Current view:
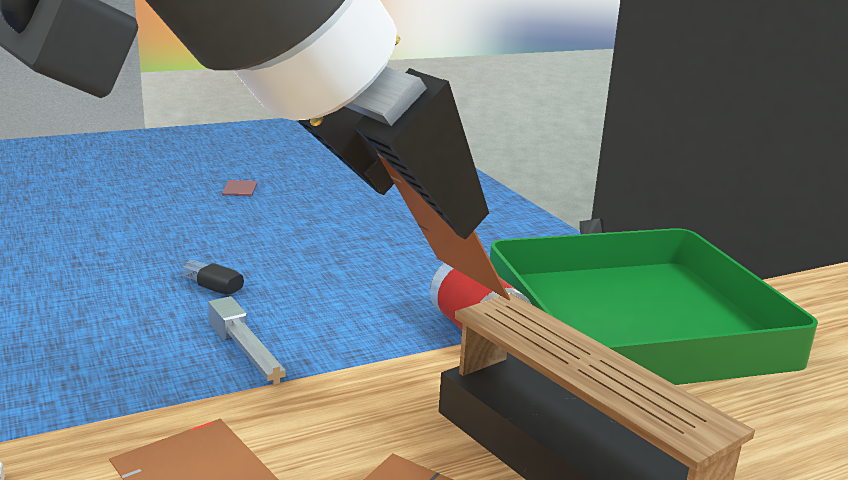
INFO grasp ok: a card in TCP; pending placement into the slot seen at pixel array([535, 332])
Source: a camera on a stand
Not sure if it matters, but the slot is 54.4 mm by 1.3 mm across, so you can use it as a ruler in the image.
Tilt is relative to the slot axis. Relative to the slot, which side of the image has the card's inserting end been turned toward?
Right

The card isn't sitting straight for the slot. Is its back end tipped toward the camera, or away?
Toward

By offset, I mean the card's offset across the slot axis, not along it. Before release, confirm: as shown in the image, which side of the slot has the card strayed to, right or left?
Left

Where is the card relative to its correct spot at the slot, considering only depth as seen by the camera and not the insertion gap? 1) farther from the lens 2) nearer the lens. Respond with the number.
1

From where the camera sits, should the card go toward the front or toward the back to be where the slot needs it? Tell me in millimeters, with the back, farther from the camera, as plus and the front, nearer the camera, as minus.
-22.1 mm
